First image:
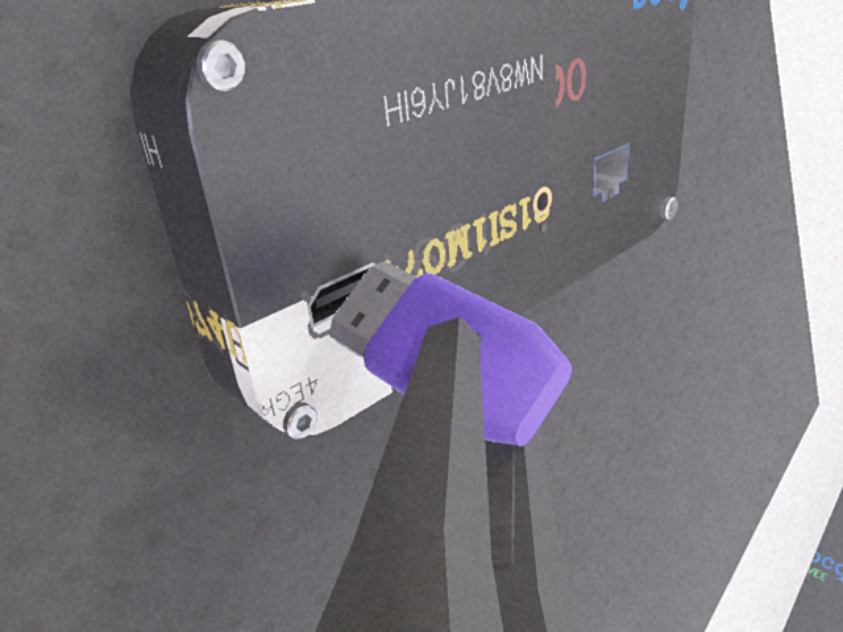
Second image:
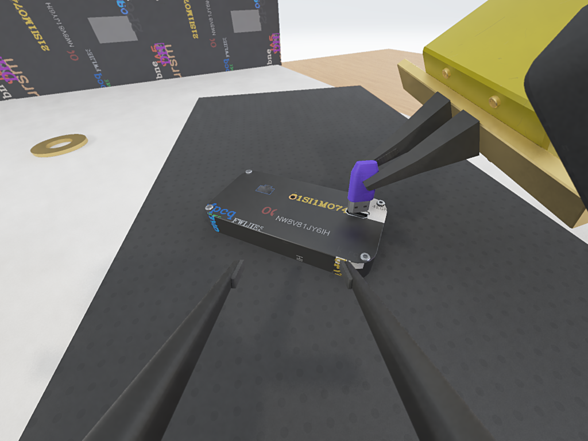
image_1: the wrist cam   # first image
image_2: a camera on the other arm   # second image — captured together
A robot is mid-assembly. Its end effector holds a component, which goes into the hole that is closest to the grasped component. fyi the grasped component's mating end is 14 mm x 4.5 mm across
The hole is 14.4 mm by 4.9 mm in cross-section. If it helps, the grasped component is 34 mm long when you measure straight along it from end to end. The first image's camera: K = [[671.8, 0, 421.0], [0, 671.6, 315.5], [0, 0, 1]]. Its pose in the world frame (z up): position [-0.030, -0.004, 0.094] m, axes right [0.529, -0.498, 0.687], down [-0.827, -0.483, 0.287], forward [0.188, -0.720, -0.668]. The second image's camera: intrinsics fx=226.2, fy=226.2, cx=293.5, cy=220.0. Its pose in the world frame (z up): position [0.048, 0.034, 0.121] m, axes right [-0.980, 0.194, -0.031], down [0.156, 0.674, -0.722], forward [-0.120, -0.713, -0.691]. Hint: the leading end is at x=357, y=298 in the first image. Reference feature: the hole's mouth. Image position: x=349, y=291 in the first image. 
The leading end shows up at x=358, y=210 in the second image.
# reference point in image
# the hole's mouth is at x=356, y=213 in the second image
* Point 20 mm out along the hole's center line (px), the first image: x=441, y=331
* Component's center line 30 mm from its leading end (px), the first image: x=520, y=389
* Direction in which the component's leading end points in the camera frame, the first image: [-0.73, -0.39, 0.56]
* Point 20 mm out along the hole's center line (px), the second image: x=361, y=189
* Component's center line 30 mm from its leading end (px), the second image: x=365, y=168
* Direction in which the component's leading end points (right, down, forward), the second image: [0.02, 0.82, 0.57]
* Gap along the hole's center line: 3 mm
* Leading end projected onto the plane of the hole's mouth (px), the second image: x=357, y=214
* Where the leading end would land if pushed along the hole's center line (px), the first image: x=345, y=293

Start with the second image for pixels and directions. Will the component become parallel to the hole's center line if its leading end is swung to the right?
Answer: No

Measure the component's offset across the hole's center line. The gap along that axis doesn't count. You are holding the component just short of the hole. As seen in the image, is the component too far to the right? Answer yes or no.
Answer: Yes

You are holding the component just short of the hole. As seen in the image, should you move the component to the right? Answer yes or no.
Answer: No

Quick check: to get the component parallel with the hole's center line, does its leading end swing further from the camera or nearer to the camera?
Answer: Further

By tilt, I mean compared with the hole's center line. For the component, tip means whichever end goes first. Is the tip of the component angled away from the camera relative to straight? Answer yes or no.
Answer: no

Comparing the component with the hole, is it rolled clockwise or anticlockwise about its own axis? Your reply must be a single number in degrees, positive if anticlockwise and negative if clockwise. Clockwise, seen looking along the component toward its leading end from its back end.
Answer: 34.0

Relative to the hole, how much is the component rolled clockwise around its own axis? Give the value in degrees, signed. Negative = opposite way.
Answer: -34.0
